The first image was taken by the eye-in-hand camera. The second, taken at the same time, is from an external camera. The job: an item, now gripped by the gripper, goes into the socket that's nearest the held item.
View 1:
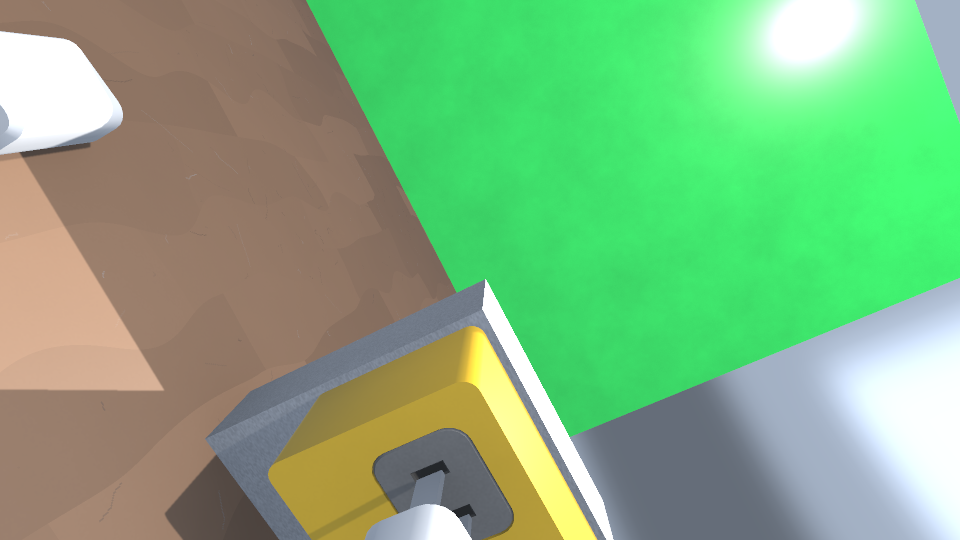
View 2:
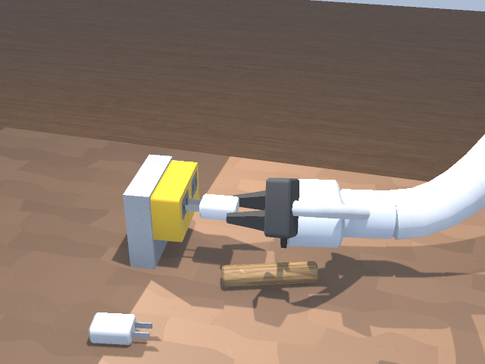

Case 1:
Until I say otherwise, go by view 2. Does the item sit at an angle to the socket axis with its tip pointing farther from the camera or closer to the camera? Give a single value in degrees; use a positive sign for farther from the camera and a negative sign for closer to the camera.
0
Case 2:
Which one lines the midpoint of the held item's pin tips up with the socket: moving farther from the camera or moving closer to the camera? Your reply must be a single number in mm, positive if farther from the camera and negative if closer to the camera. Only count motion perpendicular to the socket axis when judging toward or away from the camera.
0.2
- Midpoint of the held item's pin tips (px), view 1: (444, 498)
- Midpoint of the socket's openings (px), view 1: (443, 494)
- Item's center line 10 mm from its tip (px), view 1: (439, 533)
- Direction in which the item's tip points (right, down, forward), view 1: [0.04, -0.27, 0.96]
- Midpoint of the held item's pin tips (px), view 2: (186, 204)
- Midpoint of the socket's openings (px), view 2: (185, 204)
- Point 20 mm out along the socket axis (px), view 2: (203, 206)
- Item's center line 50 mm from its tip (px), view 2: (233, 208)
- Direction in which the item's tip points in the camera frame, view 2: [-0.99, -0.08, 0.13]
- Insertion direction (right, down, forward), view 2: [-0.99, -0.08, 0.13]
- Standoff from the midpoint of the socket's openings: 1.4 mm
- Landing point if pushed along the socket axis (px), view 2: (185, 204)
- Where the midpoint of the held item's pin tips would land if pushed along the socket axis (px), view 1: (445, 494)
